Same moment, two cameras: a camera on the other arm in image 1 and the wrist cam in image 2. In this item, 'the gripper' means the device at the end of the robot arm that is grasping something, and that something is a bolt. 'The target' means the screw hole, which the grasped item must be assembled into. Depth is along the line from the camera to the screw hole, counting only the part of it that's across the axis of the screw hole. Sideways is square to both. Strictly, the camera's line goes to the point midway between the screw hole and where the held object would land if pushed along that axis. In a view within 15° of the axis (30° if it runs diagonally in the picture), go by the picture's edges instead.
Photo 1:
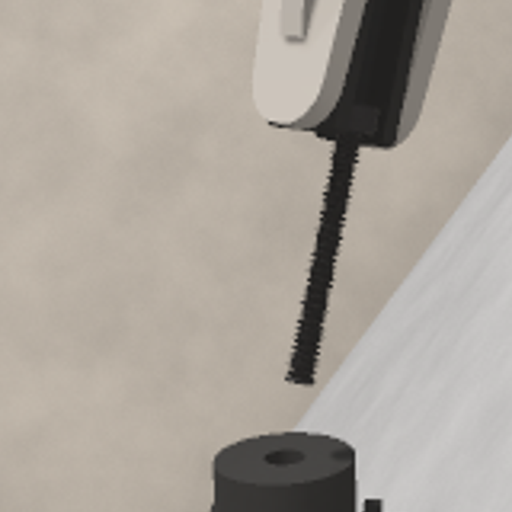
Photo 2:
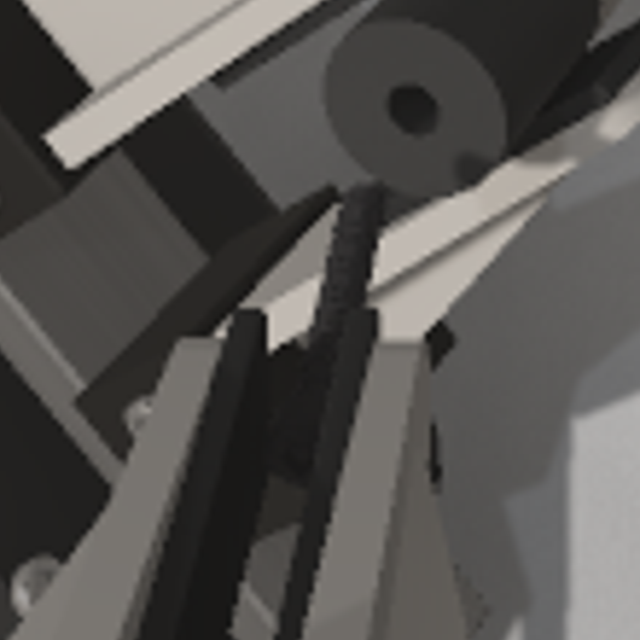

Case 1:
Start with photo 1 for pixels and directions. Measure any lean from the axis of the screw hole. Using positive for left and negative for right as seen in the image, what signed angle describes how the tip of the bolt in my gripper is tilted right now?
13°

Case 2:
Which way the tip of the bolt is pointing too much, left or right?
It points too much to the left.

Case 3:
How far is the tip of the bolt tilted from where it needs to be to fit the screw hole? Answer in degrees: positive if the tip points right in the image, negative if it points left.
-13°

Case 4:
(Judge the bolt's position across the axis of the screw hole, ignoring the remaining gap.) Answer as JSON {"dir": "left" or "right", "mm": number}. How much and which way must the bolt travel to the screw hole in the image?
{"dir": "left", "mm": 2}

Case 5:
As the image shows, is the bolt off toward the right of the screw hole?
Yes

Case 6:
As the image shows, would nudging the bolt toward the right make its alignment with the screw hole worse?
Yes

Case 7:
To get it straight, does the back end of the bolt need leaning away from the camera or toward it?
Toward the camera

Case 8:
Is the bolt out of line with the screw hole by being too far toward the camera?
Yes

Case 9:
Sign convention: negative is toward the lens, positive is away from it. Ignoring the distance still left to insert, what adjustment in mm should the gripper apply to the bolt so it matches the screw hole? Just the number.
2
